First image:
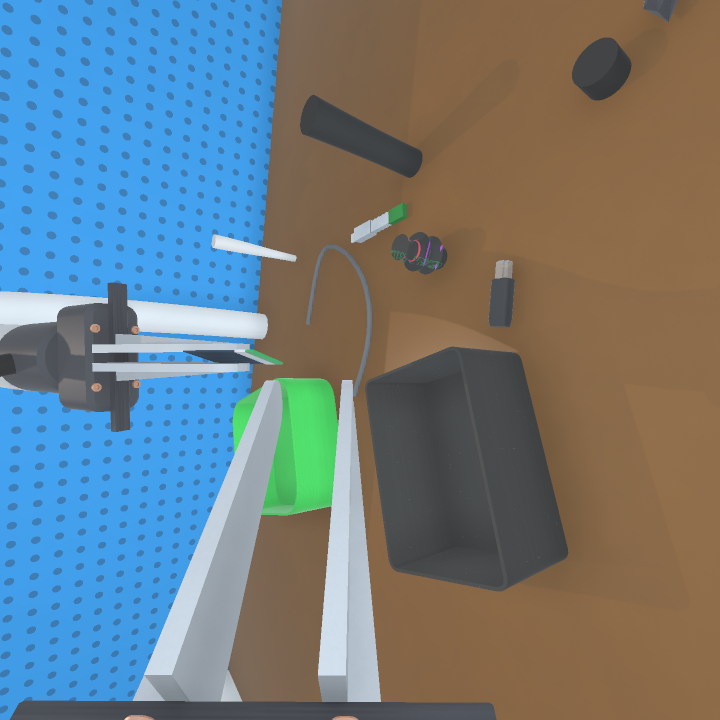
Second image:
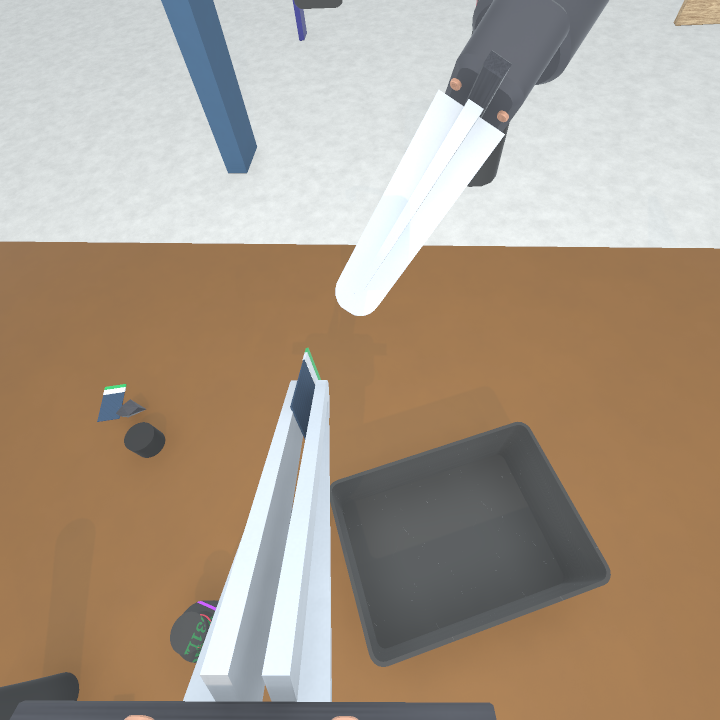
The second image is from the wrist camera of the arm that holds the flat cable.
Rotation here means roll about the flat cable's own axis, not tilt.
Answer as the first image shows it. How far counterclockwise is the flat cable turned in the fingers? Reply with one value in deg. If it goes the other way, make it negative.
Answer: -16

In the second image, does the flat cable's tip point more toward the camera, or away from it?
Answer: Away
